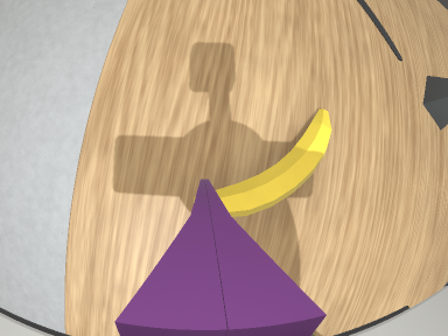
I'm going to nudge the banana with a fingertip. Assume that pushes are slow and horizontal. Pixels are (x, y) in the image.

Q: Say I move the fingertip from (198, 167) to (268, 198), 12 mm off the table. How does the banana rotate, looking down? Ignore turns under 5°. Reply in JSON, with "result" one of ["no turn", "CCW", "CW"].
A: {"result": "CCW"}
